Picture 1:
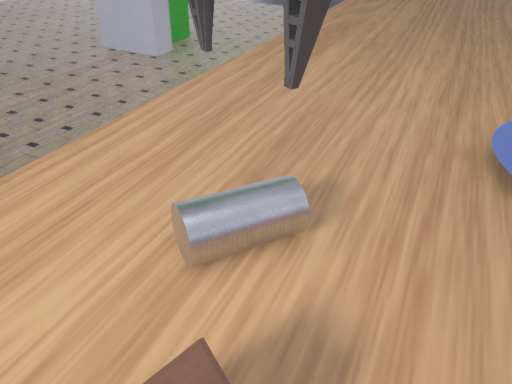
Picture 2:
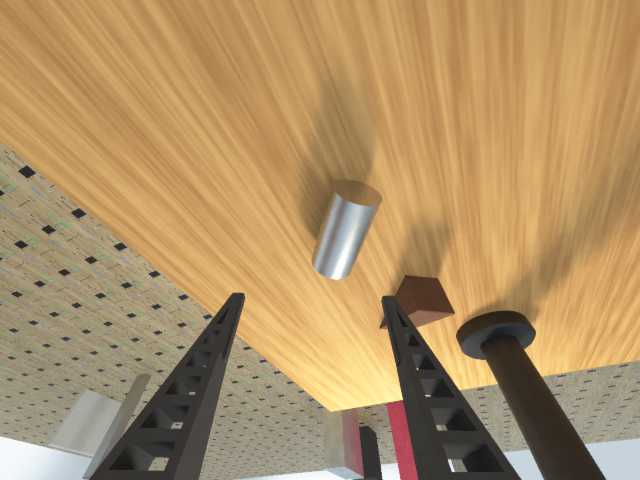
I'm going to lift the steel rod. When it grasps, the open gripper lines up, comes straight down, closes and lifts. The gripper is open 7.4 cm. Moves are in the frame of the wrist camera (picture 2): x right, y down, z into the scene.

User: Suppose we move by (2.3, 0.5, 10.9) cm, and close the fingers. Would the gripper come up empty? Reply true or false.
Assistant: true

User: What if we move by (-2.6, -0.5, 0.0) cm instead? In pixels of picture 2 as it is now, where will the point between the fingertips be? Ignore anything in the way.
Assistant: (265, 286)

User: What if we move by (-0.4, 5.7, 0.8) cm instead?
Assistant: (307, 393)

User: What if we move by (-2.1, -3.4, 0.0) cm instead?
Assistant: (275, 233)

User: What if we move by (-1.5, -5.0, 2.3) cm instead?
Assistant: (290, 209)

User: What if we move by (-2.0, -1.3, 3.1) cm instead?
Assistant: (284, 266)

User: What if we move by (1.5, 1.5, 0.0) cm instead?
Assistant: (340, 324)

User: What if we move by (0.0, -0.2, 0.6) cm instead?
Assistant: (313, 291)
